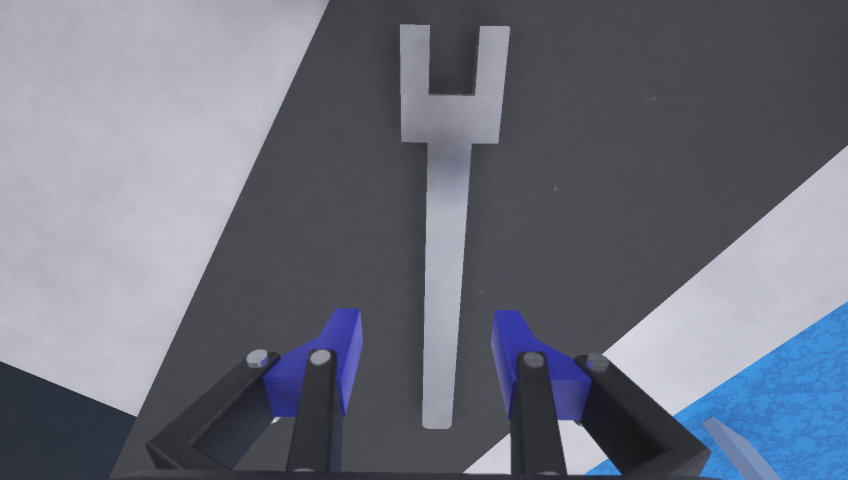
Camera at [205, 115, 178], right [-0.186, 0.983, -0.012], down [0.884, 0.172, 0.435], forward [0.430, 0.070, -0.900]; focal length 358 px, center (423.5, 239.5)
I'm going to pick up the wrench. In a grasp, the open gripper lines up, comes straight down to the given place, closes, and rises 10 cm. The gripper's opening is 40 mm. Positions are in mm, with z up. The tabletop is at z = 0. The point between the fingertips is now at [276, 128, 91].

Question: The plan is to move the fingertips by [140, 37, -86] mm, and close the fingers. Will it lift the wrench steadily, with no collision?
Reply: No.

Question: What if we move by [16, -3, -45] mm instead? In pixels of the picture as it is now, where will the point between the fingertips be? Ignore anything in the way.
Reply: [413, 285]

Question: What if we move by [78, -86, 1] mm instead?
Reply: [165, 454]

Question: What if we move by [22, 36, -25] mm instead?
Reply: [505, 342]

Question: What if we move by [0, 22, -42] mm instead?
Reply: [478, 269]

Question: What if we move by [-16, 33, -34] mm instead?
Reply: [520, 248]

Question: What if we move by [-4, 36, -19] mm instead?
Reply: [527, 298]

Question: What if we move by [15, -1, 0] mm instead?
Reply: [415, 363]
